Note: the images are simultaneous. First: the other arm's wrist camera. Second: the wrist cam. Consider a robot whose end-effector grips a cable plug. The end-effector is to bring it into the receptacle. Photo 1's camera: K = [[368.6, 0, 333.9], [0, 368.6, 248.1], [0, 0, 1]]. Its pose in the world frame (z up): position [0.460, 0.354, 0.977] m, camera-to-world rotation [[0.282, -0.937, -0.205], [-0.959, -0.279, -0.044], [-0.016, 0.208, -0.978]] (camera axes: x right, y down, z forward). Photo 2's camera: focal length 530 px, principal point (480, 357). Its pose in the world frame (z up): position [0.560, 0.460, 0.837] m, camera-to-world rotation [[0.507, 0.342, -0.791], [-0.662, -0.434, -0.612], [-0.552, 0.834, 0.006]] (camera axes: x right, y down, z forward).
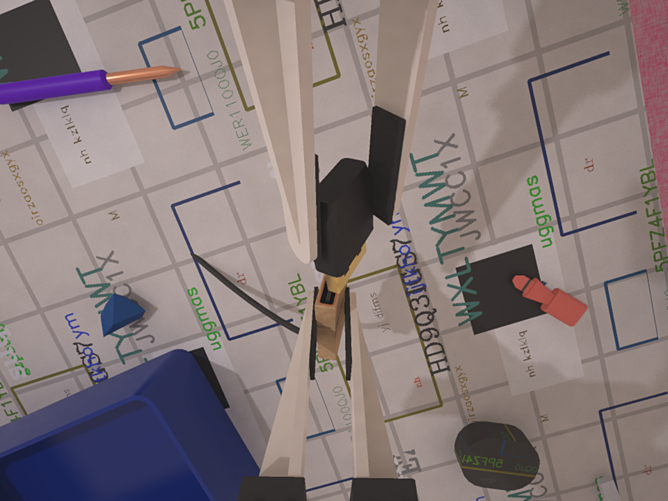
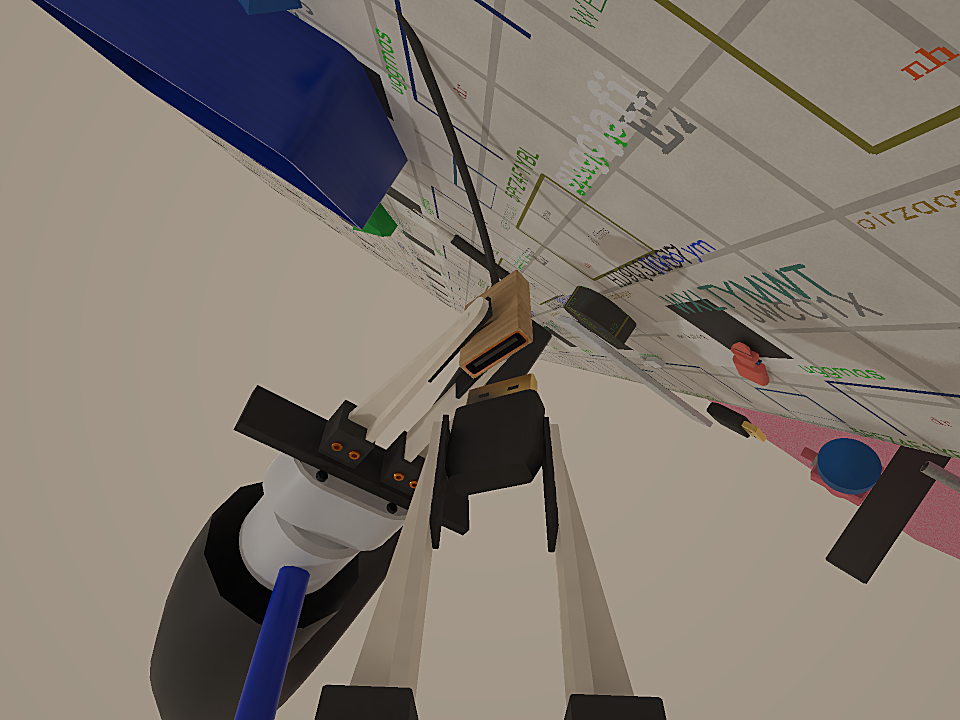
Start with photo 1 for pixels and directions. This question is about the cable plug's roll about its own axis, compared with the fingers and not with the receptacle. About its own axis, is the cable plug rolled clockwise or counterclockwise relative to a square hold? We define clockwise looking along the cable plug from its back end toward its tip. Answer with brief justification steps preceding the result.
Across its tip, its midline runs from (342, 267) to (354, 271)
Square in the fingers, that would run from (343, 265) to (352, 273)
So it's rolled about 23° counterclockwise
Answer: counterclockwise

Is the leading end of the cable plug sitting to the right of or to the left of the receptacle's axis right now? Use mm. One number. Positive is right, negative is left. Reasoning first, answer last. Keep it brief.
Tip at (348, 269), receptacle at (332, 280)
Gap along the axis ≈ 10.0 mm
Pushed straight in, it lands at (347, 286)
Its miss has a component of 15.1 px right
Scale that way ≈ 2.5 px/mm
Offset = 15.1 / 2.5 = 6.0 mm
Answer: 6.0

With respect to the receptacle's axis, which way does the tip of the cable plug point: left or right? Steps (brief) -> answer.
Tip at (348, 269)
30 mm back along its center line: (341, 207)
If it were straight, that would be at (350, 206)
The difference has a component of 8.6 px left
At about 3.12 px/mm, that's 8.6 / 3.12 = 2.8 mm
Its back end leans asin(2.8 / 30) = 5° that way, so its tip points right
Answer: right

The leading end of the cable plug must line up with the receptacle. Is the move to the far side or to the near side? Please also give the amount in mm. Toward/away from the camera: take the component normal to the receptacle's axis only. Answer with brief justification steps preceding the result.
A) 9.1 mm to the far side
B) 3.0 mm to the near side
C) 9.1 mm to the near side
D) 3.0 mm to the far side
Photo 1: tip at (348, 269), receptacle at (332, 280)
Photo 2: tip at (502, 386), receptacle at (495, 353)
Let g be the gap along the axis, d the offset away from photo 1's camera, and s the offset to the right in photo 1
s ≈ 6.0 mm
In photo 1 it looks 4.1 mm out along the axis: 0.65 g + 0.76 d - 0.02 s = 4.1
In photo 2 it looks 11.0 mm out along the axis: 0.62 g - 0.61 d + 0.5 s = 11.0
Solving: g = 10.0 mm, d = -3.0 mm
Answer: D

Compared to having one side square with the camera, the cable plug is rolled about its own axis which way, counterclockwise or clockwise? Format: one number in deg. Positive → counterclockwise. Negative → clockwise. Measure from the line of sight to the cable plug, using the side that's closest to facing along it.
-31

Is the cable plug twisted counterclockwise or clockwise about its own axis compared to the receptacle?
clockwise

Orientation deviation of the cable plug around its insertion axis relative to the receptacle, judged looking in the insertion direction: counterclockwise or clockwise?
clockwise

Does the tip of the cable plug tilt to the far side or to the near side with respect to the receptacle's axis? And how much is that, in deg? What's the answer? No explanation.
far side, 1°

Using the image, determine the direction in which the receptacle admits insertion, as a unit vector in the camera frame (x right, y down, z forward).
[0.00, 0.72, 0.70]

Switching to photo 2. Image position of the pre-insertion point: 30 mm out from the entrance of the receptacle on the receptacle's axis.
(493, 415)

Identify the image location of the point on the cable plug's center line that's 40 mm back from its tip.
(490, 477)

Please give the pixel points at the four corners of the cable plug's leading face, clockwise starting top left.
(467, 389), (533, 372), (538, 383), (473, 400)

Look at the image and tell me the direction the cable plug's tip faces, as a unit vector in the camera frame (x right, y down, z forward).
[0.12, -0.58, 0.81]

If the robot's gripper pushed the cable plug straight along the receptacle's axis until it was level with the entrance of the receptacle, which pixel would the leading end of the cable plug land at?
(502, 367)
